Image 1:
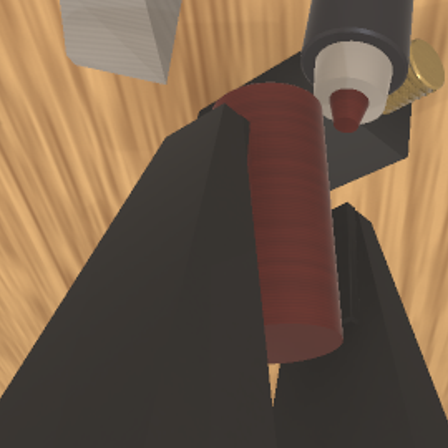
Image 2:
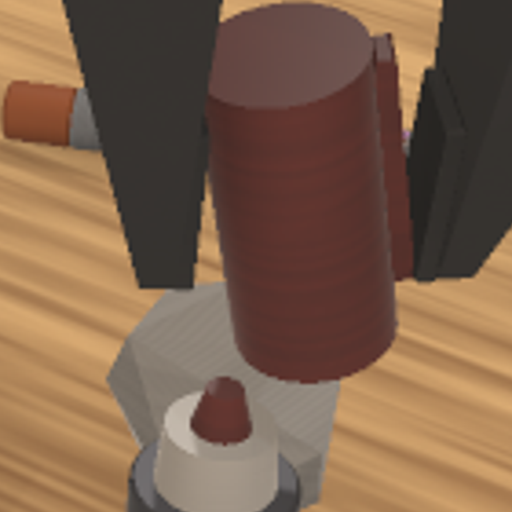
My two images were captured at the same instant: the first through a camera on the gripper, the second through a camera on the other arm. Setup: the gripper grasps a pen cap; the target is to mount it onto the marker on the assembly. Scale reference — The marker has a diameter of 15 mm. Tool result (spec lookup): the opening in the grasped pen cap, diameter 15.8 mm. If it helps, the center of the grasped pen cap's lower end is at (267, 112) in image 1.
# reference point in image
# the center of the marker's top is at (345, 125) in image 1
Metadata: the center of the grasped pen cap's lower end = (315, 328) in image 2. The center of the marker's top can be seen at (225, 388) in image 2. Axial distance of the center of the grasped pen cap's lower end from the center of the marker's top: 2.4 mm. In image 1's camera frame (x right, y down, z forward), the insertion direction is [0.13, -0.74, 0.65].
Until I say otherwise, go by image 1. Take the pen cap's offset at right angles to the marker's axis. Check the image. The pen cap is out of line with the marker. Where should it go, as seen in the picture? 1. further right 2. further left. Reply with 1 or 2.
1

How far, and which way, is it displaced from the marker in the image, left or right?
14 mm left

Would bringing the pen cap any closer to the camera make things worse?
Yes

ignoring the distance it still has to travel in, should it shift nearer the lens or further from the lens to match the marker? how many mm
further from the lens, 3 mm

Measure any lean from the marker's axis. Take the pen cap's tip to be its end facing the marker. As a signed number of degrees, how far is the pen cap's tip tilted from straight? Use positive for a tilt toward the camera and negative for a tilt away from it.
+6°

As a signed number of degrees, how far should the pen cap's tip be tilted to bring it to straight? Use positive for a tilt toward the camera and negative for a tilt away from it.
-6°
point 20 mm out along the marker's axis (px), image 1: (333, 220)
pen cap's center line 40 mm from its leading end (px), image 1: (277, 340)
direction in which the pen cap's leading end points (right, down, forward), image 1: [-0.07, -0.82, 0.56]
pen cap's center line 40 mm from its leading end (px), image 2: (281, 58)
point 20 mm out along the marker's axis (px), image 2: (240, 247)
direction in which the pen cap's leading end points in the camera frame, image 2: [0.22, 0.74, 0.63]
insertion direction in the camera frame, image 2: [0.00, 0.82, 0.58]
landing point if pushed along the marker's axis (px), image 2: (312, 344)
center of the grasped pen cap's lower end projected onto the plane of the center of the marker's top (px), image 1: (269, 102)

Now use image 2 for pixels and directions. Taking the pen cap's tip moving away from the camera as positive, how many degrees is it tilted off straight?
8°

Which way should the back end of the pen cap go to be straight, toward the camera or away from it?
Away from the camera, by 8°.
